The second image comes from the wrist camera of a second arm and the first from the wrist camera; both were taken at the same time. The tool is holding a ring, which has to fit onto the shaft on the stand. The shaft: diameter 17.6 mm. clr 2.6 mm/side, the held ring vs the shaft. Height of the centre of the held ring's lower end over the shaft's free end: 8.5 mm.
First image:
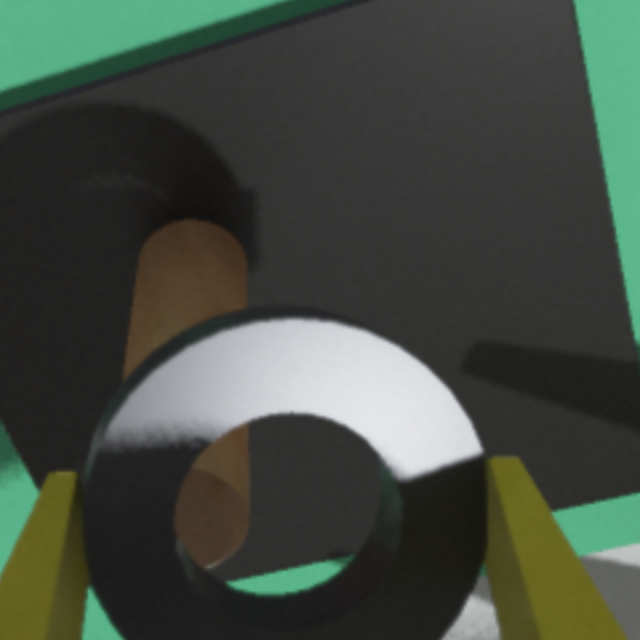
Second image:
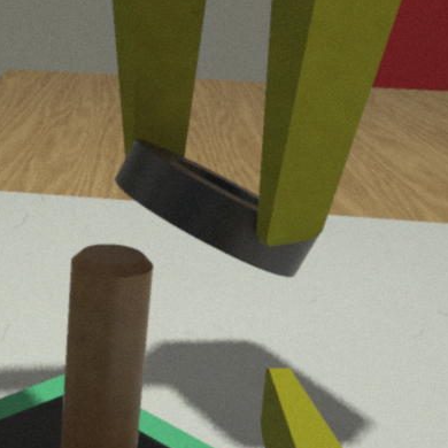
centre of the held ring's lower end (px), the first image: (275, 492)
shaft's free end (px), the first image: (176, 532)
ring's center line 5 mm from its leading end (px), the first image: (282, 508)
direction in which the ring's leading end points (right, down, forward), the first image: [-0.07, -0.16, 0.99]
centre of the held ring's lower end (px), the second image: (203, 226)
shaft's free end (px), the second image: (112, 254)
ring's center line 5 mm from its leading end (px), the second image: (215, 204)
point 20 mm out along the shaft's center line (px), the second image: (119, 162)
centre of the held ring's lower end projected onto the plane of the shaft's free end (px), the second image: (198, 265)
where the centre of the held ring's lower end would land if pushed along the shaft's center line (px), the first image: (273, 441)

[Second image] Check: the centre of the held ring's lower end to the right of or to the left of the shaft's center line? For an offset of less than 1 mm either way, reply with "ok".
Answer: right

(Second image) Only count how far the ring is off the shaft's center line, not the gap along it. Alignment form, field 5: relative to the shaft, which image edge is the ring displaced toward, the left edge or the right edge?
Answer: Right edge

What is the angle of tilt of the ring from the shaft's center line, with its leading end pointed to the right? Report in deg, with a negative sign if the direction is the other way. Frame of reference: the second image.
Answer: -23

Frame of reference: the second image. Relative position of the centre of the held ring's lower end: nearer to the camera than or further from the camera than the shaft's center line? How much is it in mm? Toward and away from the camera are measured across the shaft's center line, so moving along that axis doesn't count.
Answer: nearer, 2.2 mm

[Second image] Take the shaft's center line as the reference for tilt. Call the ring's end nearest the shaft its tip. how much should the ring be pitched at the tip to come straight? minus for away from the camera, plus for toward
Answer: -7°

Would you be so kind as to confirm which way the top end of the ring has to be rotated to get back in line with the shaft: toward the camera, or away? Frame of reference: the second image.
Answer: Toward

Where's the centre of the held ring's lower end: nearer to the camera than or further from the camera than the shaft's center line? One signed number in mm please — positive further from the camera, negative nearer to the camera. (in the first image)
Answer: -14.4

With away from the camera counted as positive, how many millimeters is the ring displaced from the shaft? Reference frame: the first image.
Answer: -14.4 mm
